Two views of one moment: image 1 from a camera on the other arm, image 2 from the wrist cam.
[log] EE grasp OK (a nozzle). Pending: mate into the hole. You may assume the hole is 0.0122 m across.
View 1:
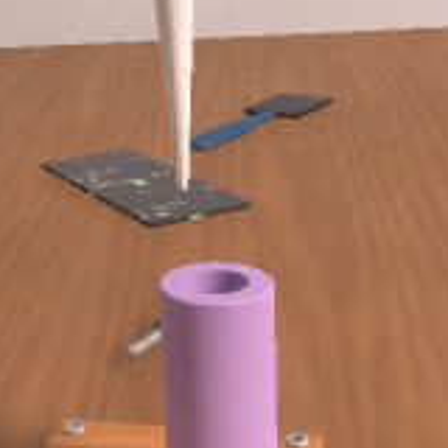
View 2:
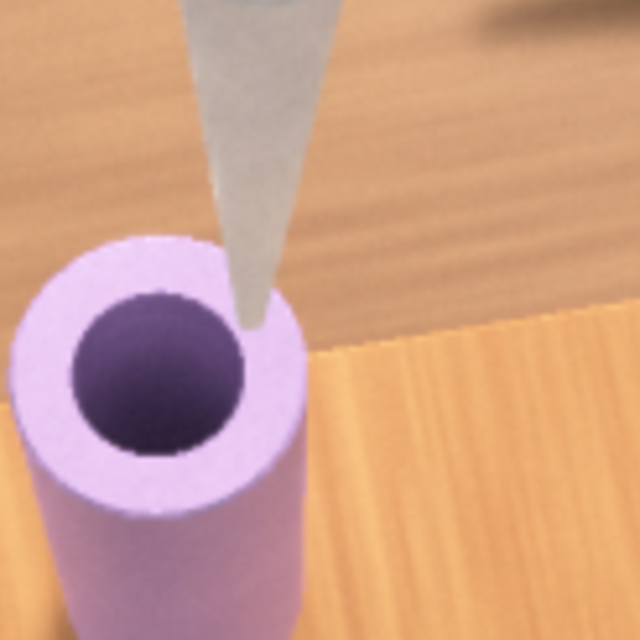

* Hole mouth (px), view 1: (215, 281)
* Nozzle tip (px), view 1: (182, 187)
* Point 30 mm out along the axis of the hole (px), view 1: (210, 124)
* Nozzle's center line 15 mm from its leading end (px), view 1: (178, 105)
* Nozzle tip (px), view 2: (250, 318)
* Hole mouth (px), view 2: (158, 373)
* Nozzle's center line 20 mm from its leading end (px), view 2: (254, 191)
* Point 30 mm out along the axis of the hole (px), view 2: (136, 203)
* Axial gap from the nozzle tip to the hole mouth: 20.1 mm
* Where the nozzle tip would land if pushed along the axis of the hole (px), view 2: (254, 422)
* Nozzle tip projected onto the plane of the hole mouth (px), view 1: (187, 293)
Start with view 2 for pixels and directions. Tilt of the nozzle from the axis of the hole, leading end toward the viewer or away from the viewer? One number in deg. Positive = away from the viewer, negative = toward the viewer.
0
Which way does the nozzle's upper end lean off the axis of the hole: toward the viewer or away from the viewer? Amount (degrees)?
0°
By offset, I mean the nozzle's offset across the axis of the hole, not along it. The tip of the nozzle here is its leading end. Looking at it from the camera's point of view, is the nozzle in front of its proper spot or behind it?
front
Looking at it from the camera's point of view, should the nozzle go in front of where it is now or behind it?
behind
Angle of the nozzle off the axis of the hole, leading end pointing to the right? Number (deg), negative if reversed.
-1
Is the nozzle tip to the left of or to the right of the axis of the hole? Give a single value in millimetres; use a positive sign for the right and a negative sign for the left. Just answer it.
6.4
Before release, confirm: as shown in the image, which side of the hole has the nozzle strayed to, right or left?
Right
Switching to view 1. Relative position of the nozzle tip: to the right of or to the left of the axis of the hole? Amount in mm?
Left, 5.2 mm
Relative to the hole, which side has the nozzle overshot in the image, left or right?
Left
